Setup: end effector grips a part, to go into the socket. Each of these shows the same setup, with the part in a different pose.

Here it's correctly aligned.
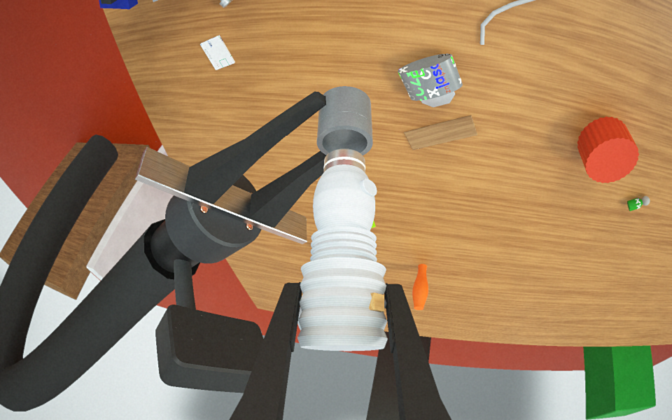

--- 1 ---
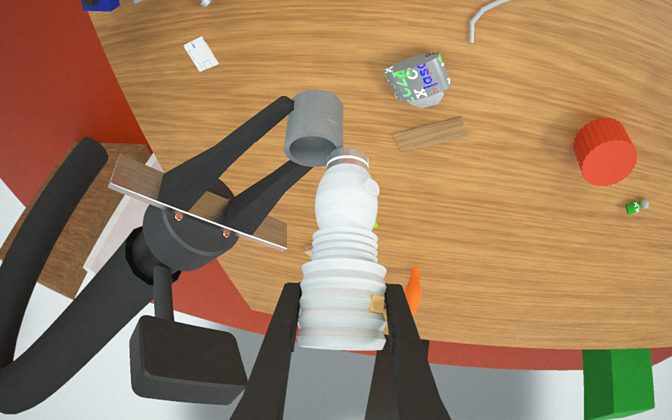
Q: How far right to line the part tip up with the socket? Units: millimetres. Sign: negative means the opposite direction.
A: -15

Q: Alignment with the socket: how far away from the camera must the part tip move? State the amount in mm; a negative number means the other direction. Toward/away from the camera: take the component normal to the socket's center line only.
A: -4

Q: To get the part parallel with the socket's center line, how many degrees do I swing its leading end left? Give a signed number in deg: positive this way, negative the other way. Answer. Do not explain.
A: 1

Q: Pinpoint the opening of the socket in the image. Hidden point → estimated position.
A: (313, 150)

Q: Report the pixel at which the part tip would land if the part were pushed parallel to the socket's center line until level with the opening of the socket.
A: (347, 157)

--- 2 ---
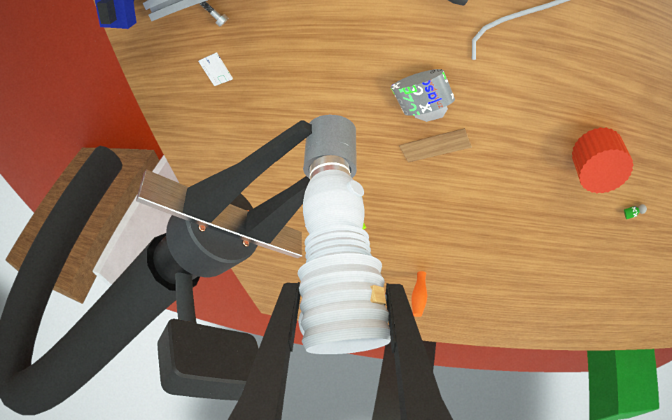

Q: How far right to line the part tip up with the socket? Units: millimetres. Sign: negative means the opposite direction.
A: 0

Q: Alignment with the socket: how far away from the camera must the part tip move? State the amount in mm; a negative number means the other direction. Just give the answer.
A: 8

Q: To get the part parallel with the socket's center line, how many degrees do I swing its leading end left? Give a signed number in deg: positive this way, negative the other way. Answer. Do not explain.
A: -6

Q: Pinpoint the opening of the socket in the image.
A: (329, 170)

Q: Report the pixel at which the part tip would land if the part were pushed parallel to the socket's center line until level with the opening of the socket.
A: (329, 161)

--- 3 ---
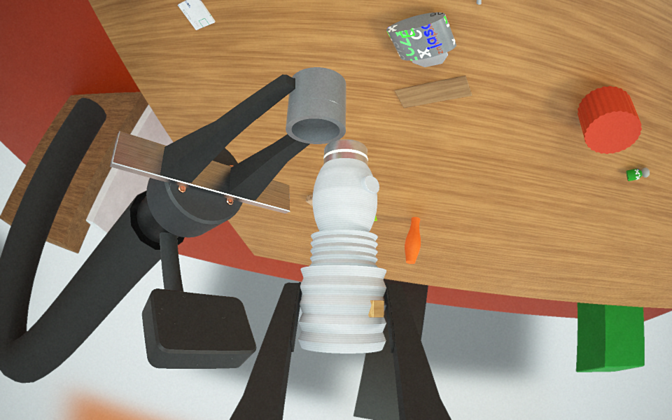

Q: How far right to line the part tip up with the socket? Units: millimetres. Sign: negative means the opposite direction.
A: -13

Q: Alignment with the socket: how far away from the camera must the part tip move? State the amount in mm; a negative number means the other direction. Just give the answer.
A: 0

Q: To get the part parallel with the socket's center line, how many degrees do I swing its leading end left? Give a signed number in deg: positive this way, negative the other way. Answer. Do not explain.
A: 0

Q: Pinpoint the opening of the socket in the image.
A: (315, 130)

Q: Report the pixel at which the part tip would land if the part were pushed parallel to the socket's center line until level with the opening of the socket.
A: (345, 131)

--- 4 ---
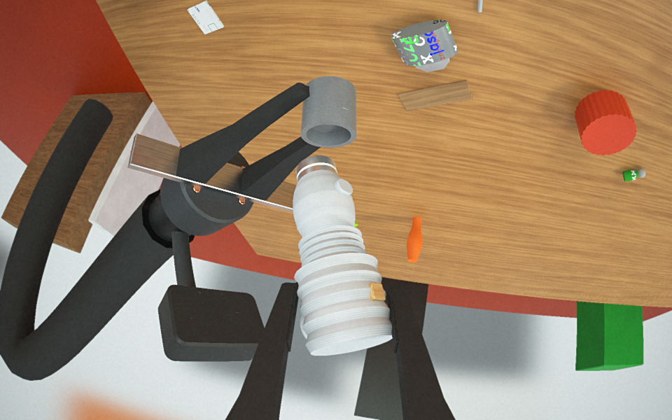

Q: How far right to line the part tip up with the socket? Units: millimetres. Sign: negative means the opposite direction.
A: 5

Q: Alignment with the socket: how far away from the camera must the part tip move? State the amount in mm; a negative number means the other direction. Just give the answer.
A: -4

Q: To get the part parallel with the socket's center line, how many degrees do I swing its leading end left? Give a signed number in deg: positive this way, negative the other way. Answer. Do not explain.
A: -11

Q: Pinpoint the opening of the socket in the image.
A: (328, 135)

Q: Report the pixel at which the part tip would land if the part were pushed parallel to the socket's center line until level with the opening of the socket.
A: (316, 138)

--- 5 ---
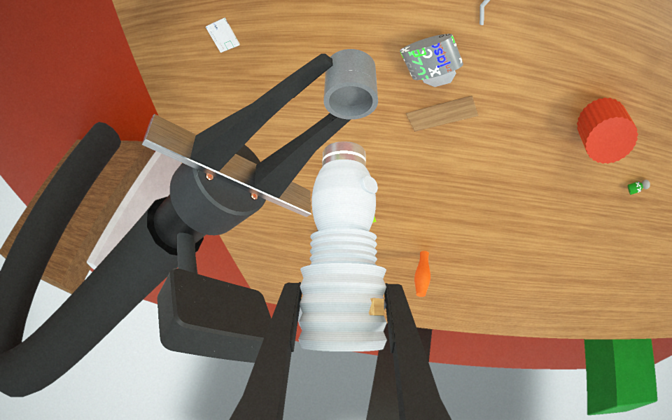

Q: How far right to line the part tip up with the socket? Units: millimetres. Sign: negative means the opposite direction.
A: 3

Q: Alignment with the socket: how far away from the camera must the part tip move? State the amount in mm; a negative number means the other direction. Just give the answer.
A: -1

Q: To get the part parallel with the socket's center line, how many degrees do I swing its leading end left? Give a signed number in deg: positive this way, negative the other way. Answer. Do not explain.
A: 0

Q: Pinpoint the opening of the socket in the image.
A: (350, 101)

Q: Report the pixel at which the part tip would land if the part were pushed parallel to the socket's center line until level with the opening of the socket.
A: (344, 102)

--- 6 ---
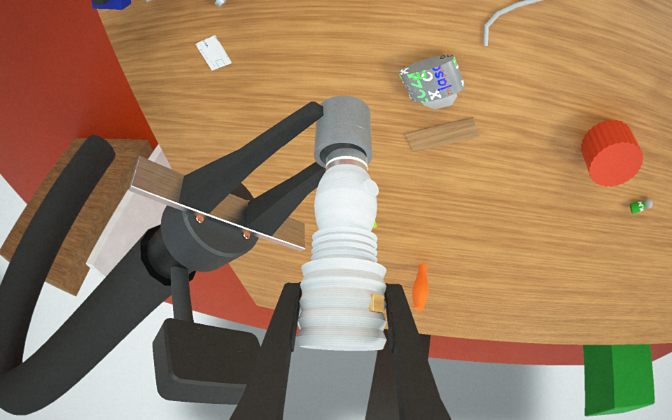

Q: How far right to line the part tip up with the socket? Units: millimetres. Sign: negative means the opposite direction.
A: -2

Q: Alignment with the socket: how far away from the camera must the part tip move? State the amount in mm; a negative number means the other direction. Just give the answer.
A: -2

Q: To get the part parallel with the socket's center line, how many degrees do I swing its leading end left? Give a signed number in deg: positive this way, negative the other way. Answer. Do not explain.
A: 1

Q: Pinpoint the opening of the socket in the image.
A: (343, 156)

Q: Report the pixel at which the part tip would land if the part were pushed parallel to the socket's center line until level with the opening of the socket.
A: (346, 158)

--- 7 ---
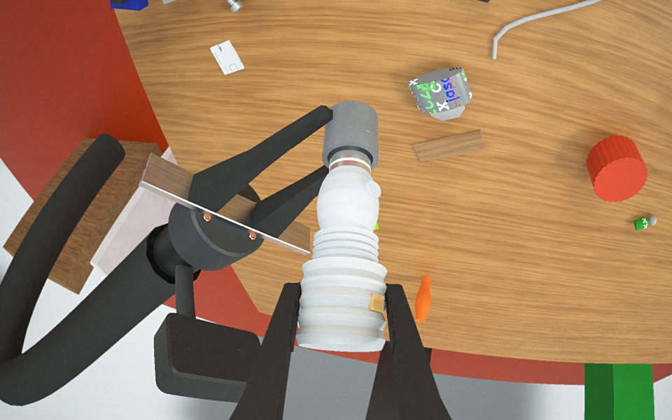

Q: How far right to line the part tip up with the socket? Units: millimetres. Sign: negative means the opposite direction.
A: 0

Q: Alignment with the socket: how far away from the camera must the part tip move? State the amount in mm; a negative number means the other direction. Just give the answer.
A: 1

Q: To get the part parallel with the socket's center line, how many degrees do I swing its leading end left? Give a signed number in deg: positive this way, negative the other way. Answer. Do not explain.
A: 0

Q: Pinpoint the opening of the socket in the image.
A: (350, 159)

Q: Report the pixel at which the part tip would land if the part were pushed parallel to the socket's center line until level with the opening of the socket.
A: (350, 158)
